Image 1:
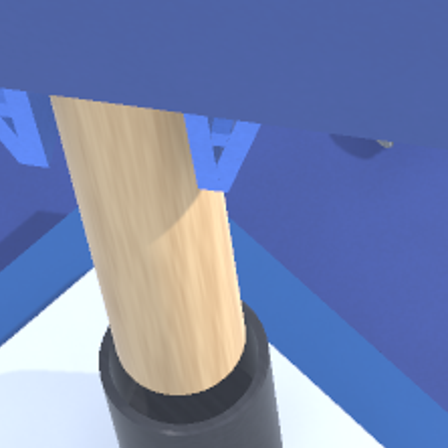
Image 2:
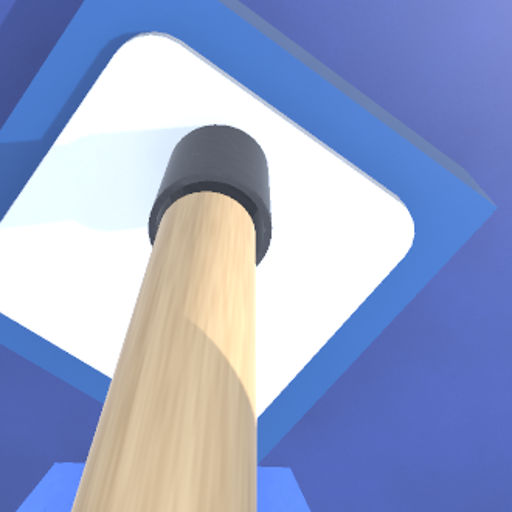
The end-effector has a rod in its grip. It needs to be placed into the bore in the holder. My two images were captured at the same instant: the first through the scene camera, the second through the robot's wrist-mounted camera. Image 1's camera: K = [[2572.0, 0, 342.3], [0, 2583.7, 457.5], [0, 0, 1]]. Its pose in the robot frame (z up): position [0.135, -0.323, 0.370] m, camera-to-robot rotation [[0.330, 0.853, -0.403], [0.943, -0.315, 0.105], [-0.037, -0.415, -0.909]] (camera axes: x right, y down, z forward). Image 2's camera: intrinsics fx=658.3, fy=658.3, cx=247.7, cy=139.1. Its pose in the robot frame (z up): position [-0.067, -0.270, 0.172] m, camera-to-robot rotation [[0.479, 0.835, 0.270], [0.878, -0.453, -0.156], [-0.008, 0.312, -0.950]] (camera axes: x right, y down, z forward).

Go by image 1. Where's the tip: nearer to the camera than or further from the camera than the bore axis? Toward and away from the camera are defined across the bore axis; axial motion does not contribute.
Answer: further
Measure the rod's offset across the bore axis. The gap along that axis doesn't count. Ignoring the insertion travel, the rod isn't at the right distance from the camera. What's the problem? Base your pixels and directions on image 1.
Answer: It's too far from the camera.
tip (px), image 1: (180, 336)
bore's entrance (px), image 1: (183, 356)
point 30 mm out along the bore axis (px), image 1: (161, 246)
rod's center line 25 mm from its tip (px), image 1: (161, 244)
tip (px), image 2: (206, 236)
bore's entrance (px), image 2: (209, 231)
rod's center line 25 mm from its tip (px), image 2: (195, 315)
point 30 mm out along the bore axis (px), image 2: (196, 325)
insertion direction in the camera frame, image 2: [0.01, -0.31, 0.95]
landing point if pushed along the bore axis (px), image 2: (208, 226)
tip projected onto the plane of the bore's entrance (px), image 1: (183, 349)
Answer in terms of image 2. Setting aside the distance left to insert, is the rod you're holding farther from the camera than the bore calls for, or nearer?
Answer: Nearer
